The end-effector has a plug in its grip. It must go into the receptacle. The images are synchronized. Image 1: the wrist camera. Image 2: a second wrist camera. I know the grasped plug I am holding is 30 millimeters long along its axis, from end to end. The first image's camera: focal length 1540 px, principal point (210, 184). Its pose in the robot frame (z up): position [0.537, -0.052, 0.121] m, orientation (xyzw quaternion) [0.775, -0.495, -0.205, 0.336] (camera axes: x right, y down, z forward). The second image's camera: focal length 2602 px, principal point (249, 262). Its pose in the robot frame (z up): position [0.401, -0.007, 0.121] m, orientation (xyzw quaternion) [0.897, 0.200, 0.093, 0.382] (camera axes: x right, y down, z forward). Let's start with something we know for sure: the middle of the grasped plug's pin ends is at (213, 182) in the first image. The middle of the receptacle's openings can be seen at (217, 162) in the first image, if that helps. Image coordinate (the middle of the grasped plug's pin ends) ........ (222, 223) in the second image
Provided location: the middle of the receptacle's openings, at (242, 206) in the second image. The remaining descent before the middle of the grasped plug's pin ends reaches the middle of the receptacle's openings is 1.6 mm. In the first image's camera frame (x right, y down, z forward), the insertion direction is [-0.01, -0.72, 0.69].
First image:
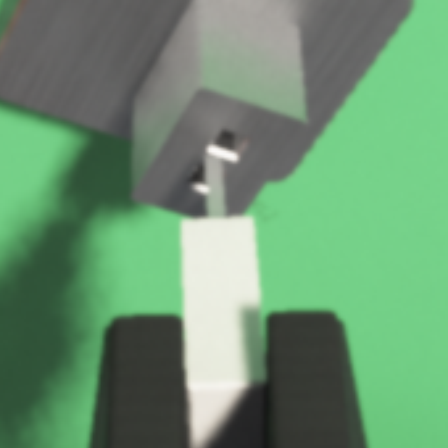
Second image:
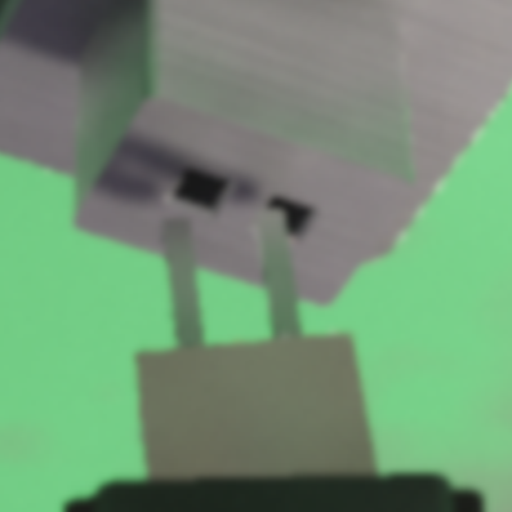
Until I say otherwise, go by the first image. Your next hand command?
Tilt the plug's tail end 5° away from the camera, pivoting on its leading end. Twist it 27° clockwise, as seen from its tail end. Shift the plug 1.1 mm towards the camera. Then slide it straight in.
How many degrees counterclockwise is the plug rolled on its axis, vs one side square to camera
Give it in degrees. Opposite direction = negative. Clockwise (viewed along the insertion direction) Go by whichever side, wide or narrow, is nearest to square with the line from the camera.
-1
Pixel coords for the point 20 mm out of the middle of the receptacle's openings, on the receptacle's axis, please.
(221, 331)
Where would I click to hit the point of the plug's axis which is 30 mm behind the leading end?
(228, 432)
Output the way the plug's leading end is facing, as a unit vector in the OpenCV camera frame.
[-0.04, -0.65, 0.76]
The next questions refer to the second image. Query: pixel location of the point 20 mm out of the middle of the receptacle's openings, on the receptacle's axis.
(248, 492)
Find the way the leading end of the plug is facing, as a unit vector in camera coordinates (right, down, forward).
[-0.11, -0.73, 0.67]
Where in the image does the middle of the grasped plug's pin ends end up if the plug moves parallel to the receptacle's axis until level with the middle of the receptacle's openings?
(222, 202)
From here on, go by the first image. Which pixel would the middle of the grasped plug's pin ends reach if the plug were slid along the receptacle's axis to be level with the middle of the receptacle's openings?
(213, 170)
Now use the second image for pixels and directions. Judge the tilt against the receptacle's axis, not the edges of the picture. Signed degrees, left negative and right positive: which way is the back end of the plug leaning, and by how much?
+5°
